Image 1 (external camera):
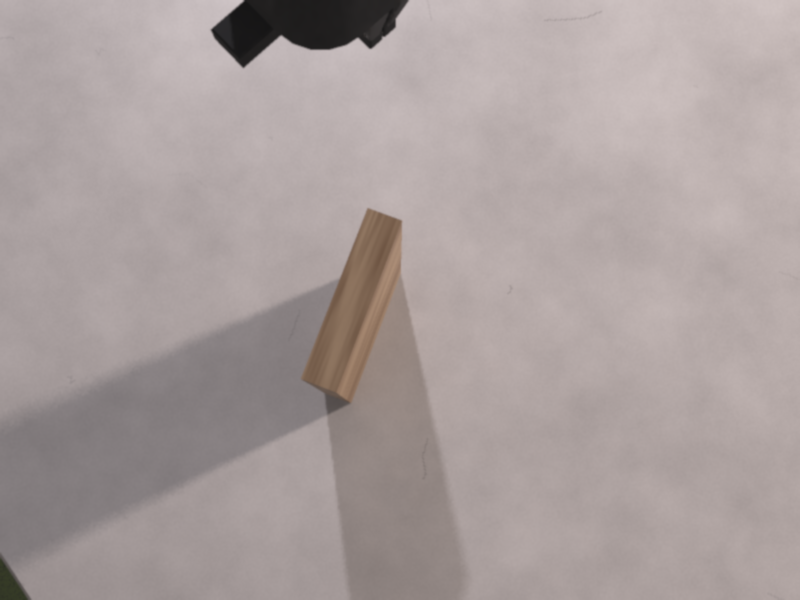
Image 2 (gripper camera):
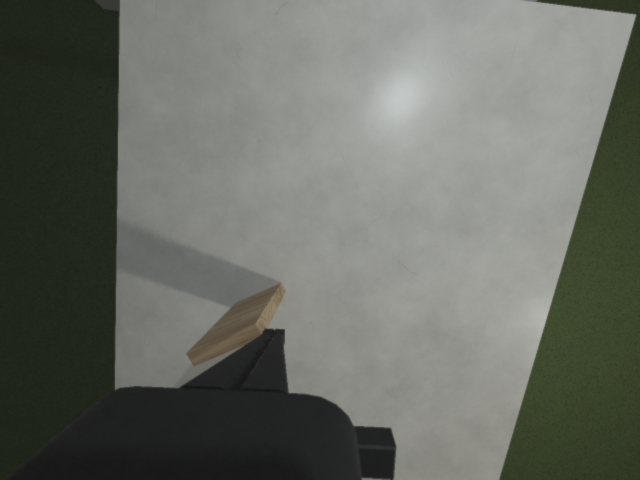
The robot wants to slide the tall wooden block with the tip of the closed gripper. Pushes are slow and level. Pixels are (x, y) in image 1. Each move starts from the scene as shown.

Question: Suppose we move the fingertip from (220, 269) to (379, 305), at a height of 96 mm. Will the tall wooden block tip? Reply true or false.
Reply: true

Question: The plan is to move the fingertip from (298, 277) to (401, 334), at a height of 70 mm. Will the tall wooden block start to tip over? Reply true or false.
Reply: true
